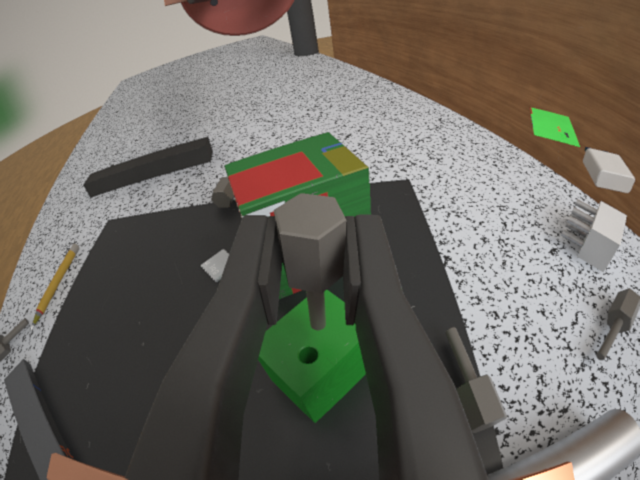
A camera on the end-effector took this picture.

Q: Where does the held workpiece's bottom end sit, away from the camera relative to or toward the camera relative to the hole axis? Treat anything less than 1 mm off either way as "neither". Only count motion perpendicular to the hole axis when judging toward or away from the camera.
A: Away
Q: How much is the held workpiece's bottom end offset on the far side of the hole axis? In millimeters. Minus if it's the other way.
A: 5
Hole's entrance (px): (308, 354)
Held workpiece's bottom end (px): (318, 324)
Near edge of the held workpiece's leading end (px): (320, 330)
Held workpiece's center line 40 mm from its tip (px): (311, 242)
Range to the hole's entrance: 12.4 cm
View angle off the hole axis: 28 degrees
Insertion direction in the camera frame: [0.12, 0.73, 0.68]
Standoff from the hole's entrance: 10 mm
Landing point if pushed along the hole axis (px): (321, 338)
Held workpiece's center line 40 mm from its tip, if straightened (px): (298, 243)
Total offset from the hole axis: 8 mm
